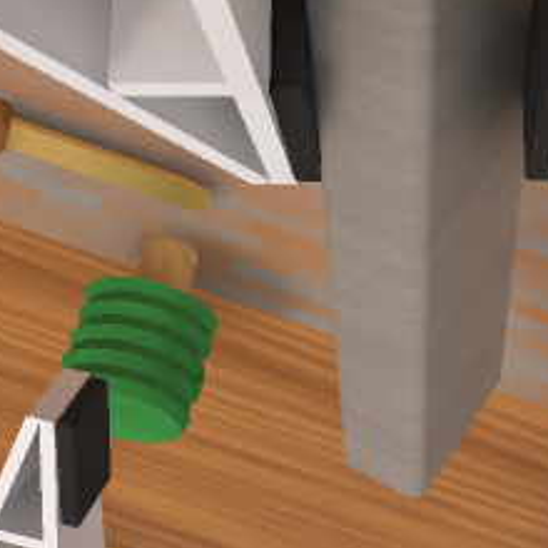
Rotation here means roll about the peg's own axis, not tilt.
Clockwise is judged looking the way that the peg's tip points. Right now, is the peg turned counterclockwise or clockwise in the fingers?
Clockwise
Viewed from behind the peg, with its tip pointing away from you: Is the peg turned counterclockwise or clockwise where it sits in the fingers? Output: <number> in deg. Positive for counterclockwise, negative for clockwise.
-31
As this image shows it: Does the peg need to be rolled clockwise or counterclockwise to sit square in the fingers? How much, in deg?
Counterclockwise, 31 degrees
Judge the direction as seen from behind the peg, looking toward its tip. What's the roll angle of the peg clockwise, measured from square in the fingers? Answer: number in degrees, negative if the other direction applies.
31
